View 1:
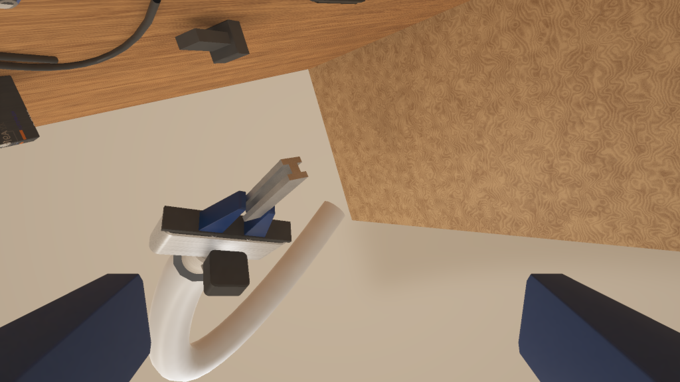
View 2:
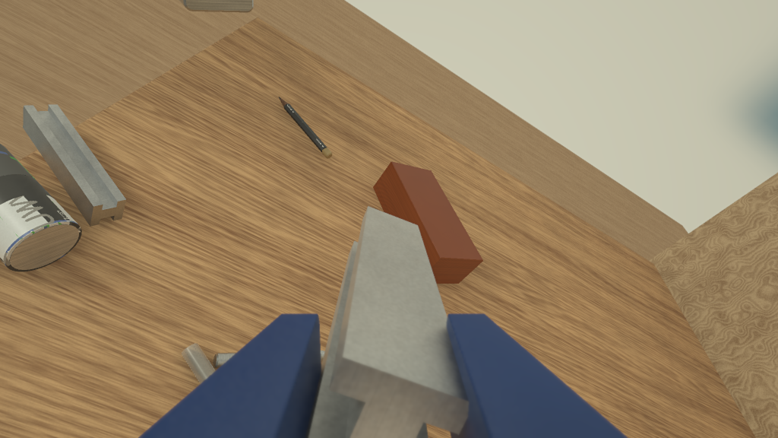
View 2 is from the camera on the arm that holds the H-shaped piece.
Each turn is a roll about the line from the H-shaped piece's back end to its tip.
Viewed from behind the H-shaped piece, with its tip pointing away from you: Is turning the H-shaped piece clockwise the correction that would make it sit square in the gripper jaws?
No
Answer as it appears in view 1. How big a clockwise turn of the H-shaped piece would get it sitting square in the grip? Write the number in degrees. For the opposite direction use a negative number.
22
